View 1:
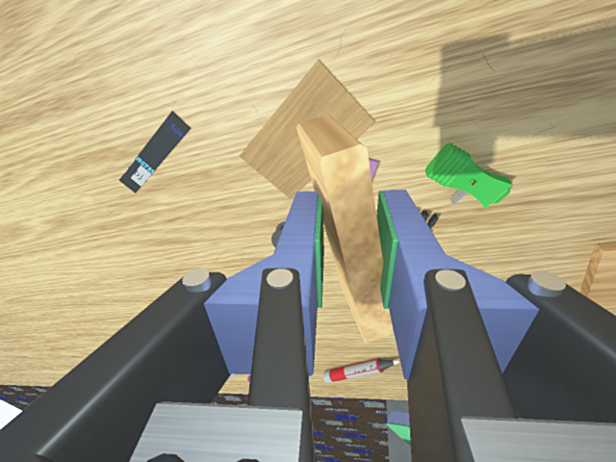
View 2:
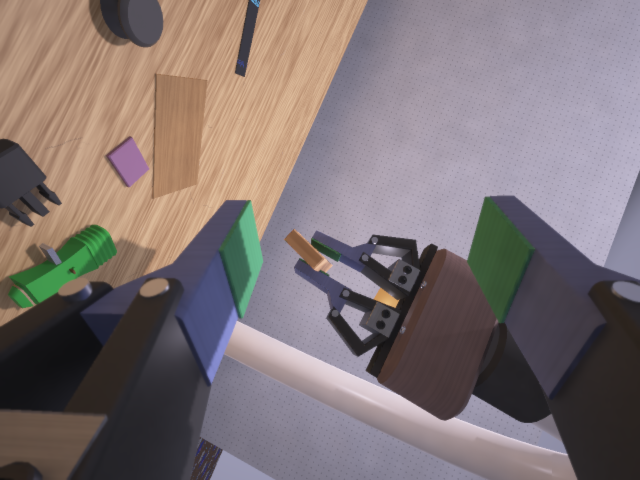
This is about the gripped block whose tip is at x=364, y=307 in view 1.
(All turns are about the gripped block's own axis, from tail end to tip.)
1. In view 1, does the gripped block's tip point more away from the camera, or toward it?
Away
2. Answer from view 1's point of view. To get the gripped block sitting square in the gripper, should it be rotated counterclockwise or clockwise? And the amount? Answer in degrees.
Clockwise, 16°
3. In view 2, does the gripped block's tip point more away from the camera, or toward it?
Toward
